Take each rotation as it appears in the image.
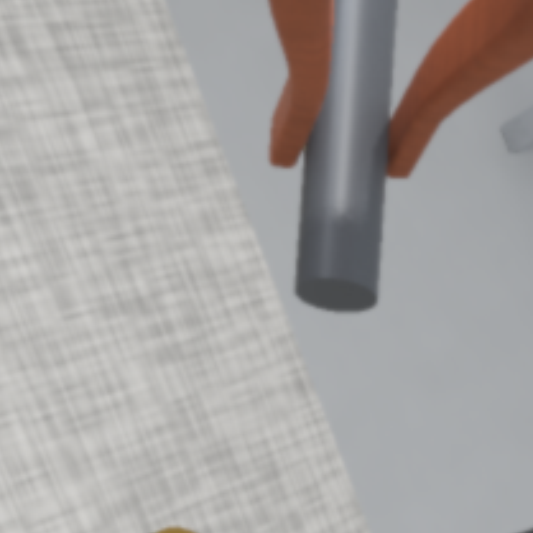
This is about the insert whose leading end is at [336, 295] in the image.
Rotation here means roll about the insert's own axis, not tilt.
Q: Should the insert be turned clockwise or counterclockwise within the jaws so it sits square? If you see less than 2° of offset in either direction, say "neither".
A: Counterclockwise
